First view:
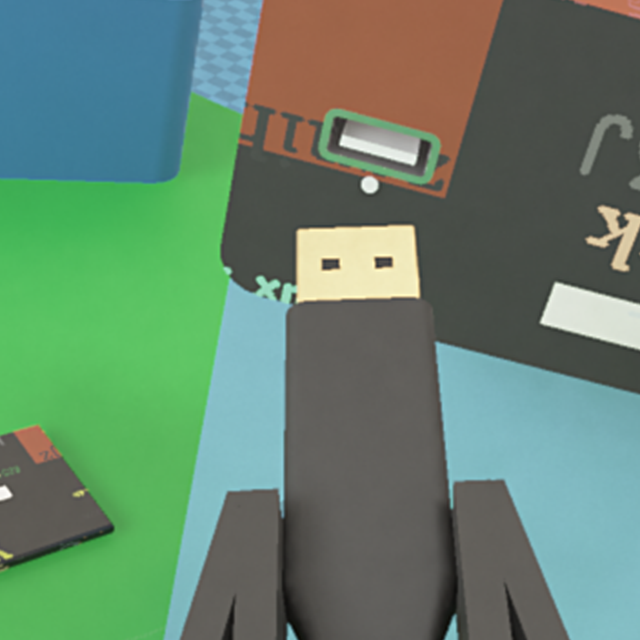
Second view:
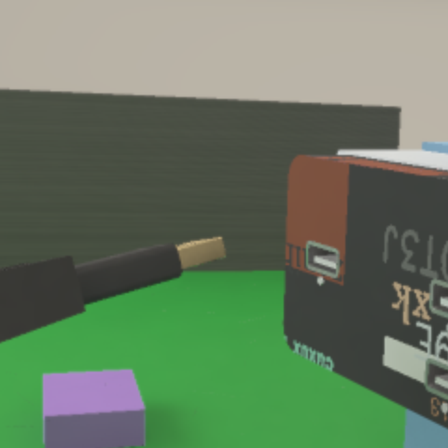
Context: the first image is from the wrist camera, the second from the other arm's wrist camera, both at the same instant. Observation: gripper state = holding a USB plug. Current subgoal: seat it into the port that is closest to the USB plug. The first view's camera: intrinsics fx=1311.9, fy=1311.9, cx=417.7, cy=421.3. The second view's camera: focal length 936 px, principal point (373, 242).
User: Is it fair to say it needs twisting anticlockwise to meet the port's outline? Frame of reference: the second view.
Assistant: No
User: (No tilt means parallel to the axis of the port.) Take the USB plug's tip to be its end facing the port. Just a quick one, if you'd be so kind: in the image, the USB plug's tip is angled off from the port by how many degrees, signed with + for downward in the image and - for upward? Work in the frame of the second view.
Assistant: -10°
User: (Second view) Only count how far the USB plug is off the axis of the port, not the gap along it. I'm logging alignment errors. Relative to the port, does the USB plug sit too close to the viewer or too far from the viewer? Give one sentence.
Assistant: It sits too close to the viewer.
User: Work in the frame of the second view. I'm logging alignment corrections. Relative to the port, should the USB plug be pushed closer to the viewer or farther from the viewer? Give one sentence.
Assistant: It should be pushed farther from the viewer.
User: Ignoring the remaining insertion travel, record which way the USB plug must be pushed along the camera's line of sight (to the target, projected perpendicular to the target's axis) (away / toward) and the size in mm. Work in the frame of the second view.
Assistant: Away, 1.2 mm
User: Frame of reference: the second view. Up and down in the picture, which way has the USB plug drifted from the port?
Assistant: Up
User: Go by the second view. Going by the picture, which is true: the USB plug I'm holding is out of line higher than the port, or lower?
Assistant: higher
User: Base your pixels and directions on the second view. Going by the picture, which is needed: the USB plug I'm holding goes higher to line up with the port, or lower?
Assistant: lower
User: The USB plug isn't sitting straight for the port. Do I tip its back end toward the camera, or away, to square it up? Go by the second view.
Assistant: Away
